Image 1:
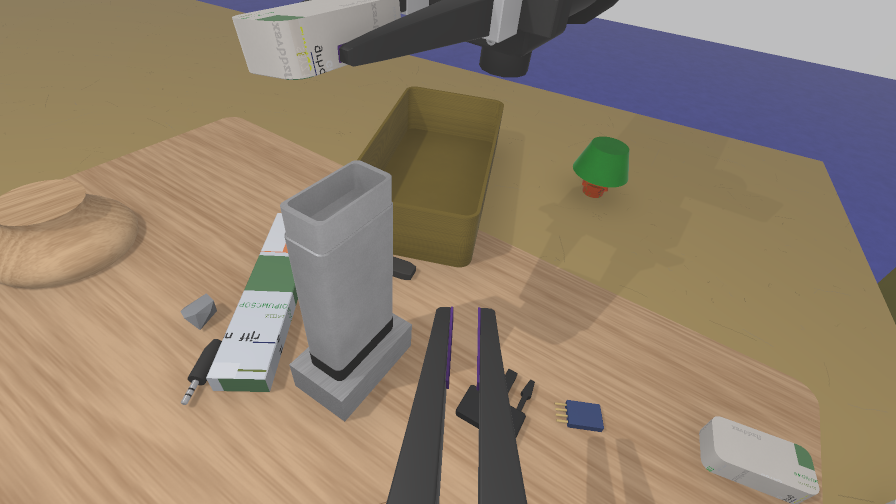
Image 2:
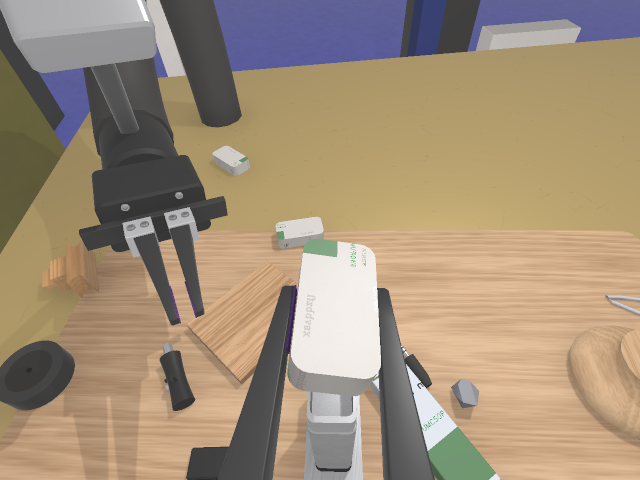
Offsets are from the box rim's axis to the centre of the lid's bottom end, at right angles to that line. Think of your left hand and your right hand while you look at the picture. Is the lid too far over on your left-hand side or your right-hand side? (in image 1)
It's too far over on the right-hand side.

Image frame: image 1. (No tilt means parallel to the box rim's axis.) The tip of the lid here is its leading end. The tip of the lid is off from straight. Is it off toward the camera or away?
toward

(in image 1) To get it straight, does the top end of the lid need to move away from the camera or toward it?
Toward

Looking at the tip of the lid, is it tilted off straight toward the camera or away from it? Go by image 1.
Toward

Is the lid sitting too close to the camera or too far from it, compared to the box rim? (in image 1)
Too far

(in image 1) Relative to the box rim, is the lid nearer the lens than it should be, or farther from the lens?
Farther

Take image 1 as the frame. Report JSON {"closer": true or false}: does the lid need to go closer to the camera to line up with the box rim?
{"closer": true}

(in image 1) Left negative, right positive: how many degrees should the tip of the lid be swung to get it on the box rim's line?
-7°

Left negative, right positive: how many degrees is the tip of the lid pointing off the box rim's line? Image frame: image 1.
7°

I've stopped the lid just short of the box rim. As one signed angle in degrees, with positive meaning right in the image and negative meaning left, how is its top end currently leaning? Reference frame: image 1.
-7°
